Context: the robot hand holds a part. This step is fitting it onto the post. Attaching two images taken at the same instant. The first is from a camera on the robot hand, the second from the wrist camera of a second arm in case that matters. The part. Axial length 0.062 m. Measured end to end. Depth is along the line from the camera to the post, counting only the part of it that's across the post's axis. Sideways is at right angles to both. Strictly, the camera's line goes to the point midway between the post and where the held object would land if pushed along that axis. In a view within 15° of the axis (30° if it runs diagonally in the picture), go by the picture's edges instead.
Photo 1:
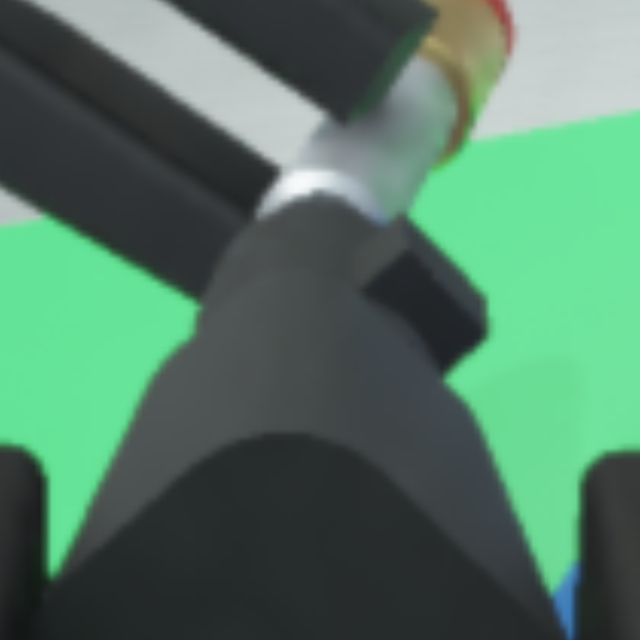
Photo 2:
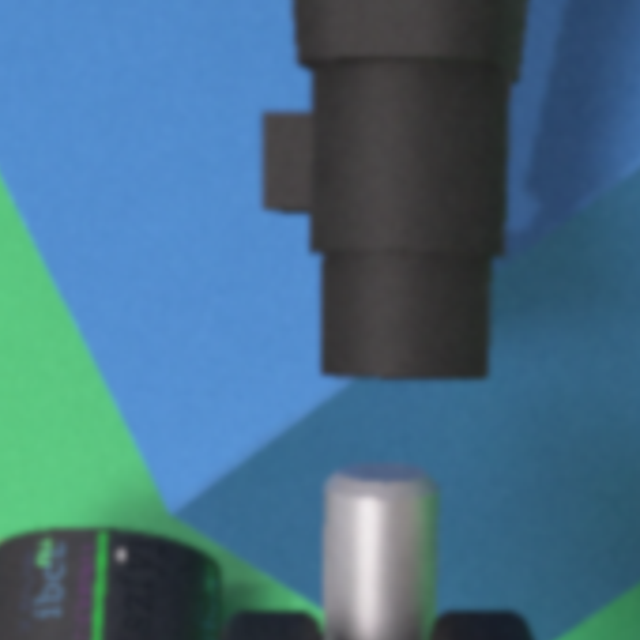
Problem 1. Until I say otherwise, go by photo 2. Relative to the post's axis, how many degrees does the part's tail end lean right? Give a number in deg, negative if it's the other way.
0
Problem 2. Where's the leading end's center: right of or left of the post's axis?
Right
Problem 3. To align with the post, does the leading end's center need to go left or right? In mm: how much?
1.6 mm left
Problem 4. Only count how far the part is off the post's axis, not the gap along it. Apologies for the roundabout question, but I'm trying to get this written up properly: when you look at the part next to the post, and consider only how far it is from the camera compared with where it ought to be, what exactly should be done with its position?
Move it closer to the camera
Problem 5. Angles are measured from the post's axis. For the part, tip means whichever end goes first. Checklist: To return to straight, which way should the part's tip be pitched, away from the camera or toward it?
The tip should be pitched 9° away from the camera.
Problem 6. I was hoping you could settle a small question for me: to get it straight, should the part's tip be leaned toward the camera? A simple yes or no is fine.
No
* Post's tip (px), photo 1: [318, 241]
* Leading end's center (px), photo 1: [315, 300]
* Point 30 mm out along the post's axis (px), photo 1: [253, 348]
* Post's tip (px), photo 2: [383, 472]
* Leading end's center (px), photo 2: [404, 377]
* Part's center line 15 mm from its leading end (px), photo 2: [408, 195]
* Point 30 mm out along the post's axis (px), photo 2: [390, 103]
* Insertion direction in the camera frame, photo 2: [-0.02, 0.95, 0.31]
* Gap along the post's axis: 7.7 mm
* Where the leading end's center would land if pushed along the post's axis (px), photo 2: [401, 467]
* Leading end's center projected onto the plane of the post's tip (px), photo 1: [329, 274]
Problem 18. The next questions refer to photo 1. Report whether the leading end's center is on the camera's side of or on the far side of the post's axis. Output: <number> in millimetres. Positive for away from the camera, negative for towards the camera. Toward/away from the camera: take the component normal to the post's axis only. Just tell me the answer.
1.7
